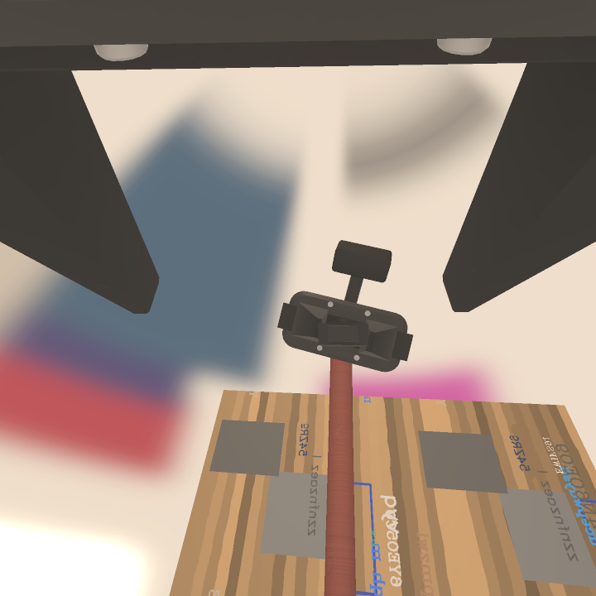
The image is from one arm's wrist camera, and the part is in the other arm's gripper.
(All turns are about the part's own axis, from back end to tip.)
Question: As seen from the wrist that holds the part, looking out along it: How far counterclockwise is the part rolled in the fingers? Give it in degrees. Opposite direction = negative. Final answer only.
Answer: -13.8
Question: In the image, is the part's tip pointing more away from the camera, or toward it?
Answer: toward
